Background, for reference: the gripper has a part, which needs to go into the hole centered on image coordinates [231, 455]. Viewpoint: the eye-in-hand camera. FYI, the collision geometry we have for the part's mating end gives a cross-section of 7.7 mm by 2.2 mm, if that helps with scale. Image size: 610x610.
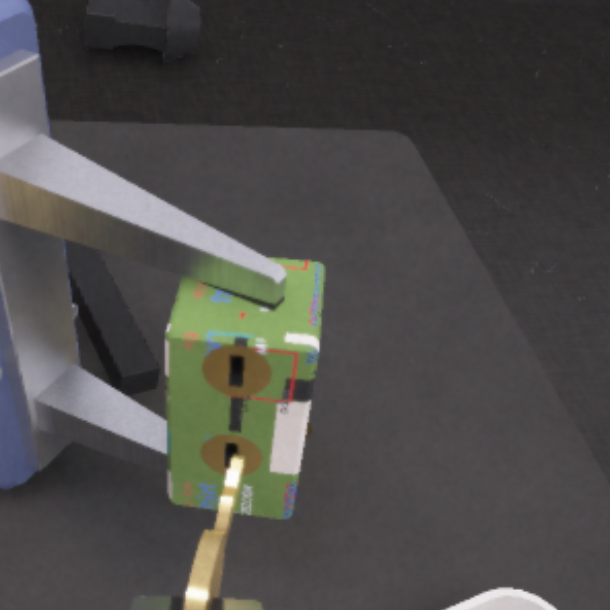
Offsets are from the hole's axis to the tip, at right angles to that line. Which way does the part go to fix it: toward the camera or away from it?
Away from the camera, 11.8 mm.

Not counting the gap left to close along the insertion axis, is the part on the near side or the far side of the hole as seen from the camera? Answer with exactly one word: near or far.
near

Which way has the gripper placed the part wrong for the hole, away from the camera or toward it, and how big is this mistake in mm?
Toward the camera, 11.8 mm.

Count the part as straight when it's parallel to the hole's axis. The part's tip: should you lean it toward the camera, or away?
toward

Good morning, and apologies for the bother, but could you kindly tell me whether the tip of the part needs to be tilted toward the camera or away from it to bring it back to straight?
Toward

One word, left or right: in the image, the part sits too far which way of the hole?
right

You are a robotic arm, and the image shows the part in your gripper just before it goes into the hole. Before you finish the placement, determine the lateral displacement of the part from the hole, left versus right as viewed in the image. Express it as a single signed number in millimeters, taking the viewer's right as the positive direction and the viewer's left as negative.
+1.8 mm

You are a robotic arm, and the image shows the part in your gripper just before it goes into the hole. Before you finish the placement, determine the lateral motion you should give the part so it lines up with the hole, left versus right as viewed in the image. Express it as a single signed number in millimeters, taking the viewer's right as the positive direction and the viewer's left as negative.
-1.8 mm

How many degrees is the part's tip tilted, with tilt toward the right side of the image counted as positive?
4°

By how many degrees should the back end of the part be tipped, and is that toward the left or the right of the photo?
4°, toward the right.
